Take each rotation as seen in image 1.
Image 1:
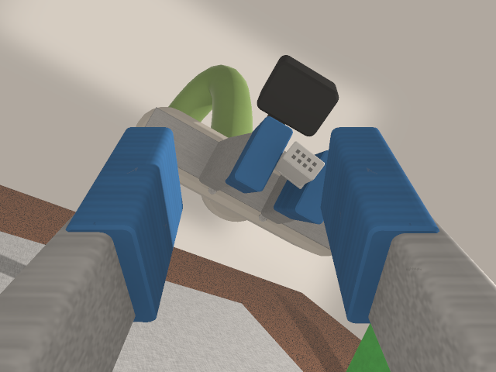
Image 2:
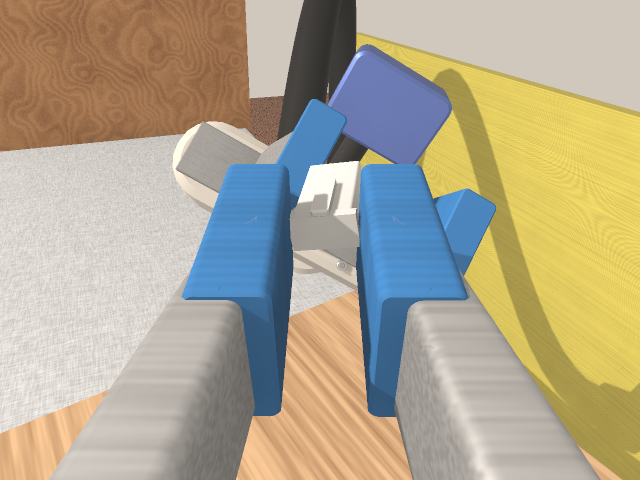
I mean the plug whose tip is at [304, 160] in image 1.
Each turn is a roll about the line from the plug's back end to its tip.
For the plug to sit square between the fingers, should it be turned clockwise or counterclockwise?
counterclockwise
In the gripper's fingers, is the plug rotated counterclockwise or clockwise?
clockwise
